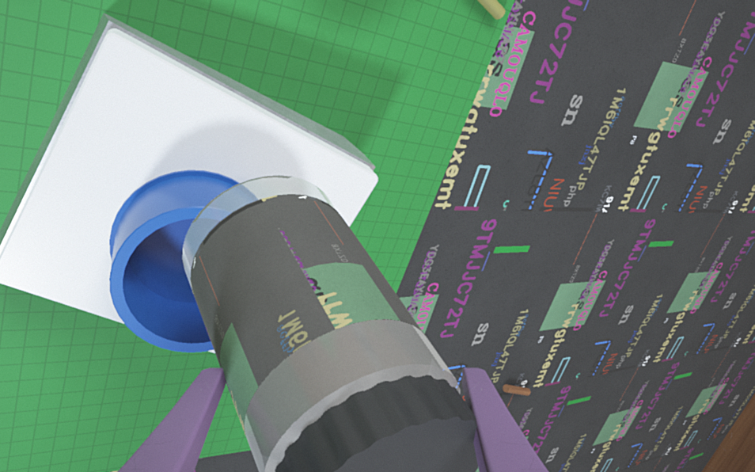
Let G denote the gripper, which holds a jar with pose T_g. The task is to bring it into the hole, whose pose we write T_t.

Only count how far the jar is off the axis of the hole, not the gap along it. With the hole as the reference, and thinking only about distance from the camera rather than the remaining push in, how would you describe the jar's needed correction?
Further from the camera

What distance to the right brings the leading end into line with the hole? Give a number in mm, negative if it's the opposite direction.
-24

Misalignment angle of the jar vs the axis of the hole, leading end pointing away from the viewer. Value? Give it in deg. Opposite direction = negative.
-14

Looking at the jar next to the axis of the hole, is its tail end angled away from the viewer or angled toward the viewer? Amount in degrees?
Away, 14°

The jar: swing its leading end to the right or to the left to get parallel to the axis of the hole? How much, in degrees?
Right, 8°

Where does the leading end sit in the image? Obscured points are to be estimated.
(261, 239)

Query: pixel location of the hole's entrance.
(199, 283)

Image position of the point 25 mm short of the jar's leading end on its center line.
(287, 289)

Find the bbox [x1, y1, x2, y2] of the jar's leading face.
[187, 177, 329, 295]

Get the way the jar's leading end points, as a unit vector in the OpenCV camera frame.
[-0.44, -0.59, 0.68]

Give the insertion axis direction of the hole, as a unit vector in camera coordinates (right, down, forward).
[-0.30, -0.42, 0.85]

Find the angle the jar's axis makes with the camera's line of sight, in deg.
42°

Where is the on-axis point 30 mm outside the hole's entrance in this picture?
(204, 324)

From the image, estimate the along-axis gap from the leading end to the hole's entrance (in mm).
37 mm

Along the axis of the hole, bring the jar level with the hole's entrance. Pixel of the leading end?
(247, 198)
